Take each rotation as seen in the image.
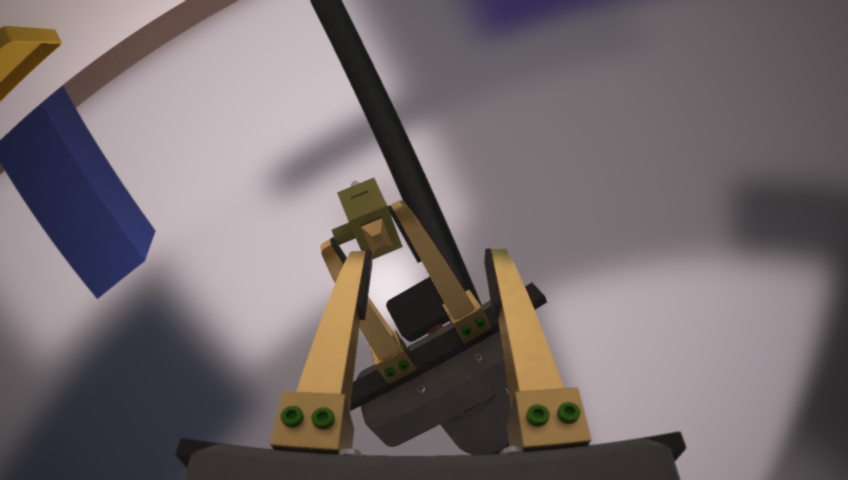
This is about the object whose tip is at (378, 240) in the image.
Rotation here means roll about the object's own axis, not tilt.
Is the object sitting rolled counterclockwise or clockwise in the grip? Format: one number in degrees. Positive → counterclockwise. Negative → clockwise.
-8

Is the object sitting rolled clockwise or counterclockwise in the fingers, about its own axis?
clockwise
